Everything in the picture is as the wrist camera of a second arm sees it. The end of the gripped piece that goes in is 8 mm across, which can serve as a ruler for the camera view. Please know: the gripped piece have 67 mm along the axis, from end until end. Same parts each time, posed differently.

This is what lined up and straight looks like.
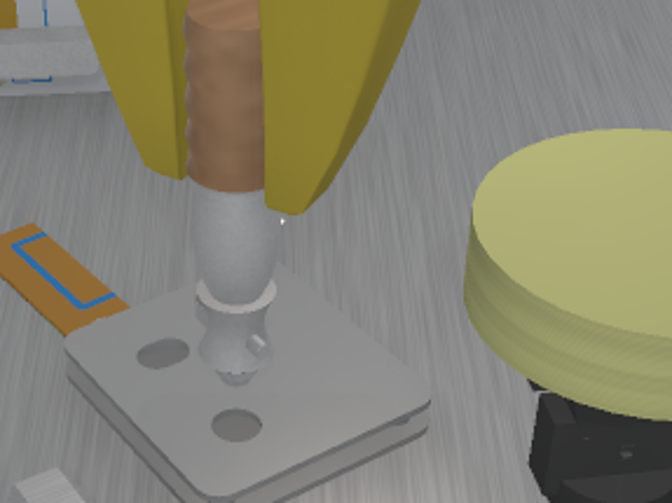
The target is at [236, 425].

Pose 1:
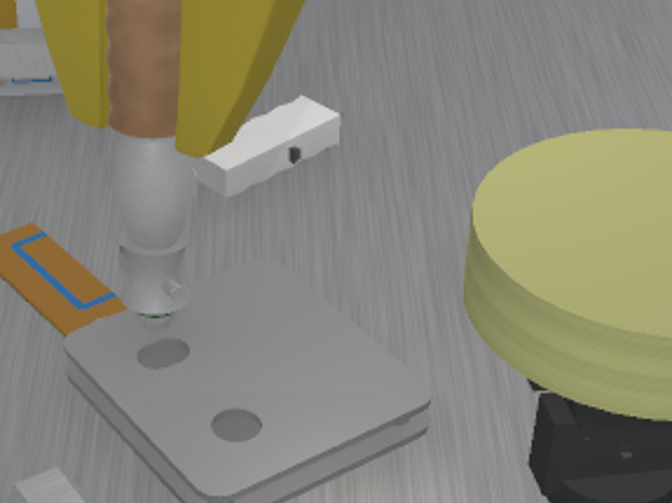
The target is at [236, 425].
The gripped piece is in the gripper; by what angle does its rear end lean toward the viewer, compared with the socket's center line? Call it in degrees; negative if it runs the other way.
-4
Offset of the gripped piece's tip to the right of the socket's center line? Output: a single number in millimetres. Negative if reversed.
-13.9
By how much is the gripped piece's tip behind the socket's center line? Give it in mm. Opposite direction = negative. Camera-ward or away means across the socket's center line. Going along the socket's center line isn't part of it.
25.5

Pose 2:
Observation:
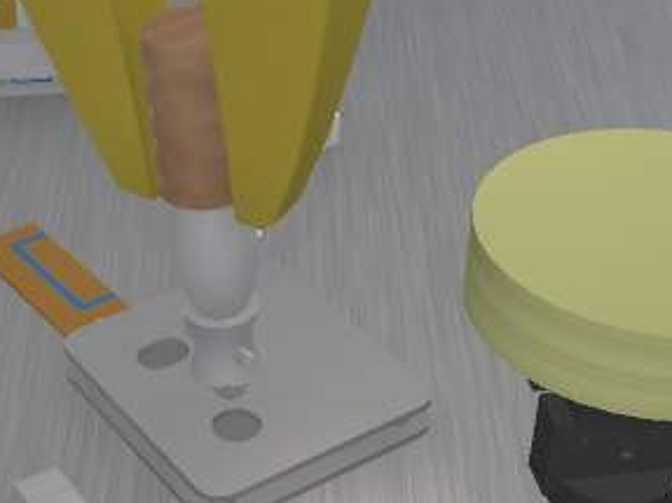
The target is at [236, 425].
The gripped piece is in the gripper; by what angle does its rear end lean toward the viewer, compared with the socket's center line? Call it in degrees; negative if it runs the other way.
0
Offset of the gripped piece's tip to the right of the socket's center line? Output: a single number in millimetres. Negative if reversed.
-1.0
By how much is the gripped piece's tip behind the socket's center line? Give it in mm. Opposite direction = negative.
-0.9

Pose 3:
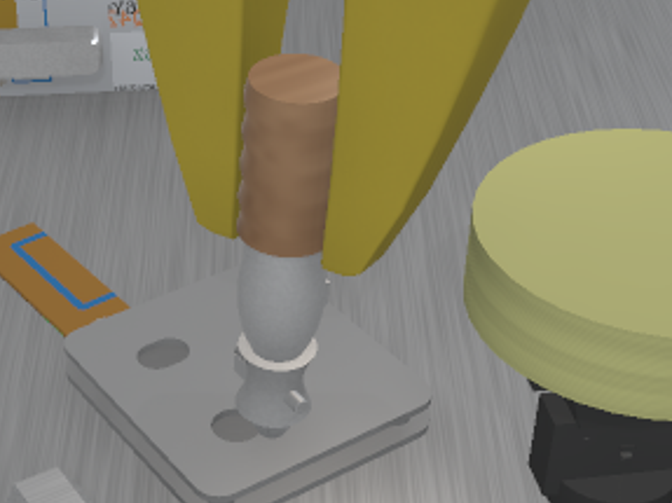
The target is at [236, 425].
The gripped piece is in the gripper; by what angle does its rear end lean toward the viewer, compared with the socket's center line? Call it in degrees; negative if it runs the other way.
1
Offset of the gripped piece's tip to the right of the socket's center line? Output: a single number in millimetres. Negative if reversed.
5.9
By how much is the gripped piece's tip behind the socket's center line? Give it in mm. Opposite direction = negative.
-3.5

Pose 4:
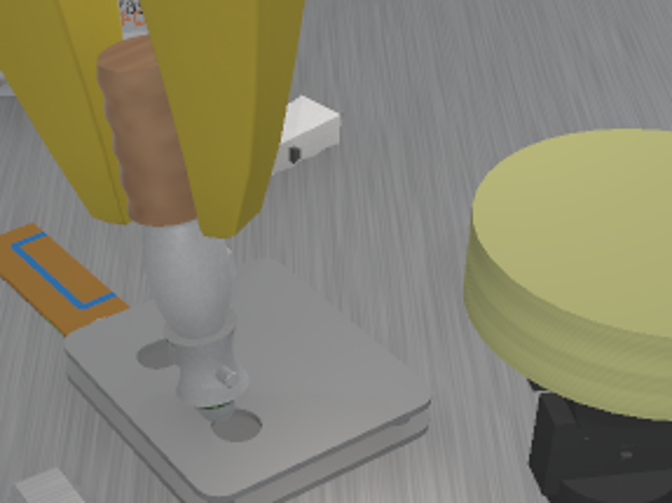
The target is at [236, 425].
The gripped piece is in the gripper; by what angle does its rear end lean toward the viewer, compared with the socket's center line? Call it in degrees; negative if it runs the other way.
-6
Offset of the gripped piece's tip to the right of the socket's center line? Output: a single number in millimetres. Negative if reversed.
-3.1
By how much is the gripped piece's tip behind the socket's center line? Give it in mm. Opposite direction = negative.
2.3

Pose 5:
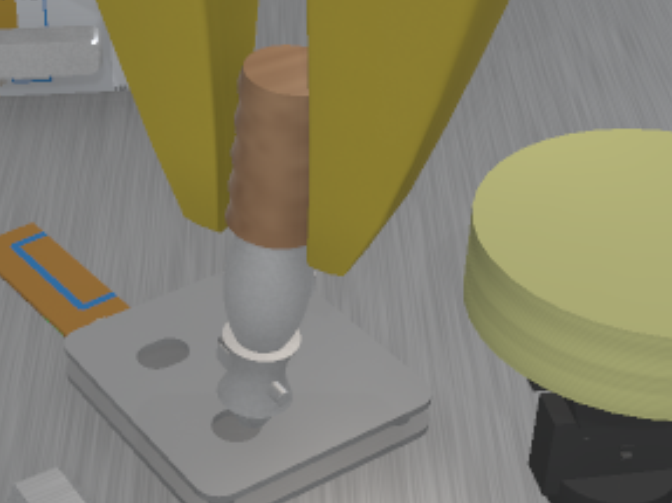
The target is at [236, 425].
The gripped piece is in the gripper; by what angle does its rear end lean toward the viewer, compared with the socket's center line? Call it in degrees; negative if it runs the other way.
2
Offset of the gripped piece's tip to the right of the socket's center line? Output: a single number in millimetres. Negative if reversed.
2.6
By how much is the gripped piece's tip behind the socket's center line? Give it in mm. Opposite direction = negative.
-2.4

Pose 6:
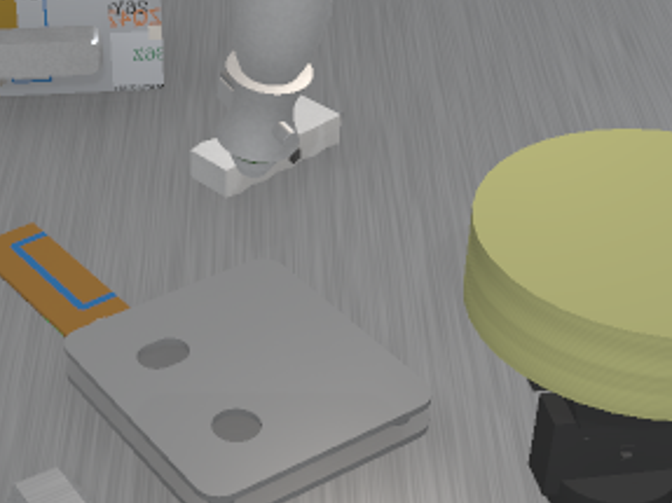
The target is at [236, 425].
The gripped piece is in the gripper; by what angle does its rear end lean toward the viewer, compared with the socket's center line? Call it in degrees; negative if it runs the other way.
6
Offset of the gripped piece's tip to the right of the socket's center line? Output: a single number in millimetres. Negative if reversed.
2.4
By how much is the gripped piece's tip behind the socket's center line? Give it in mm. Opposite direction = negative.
4.2
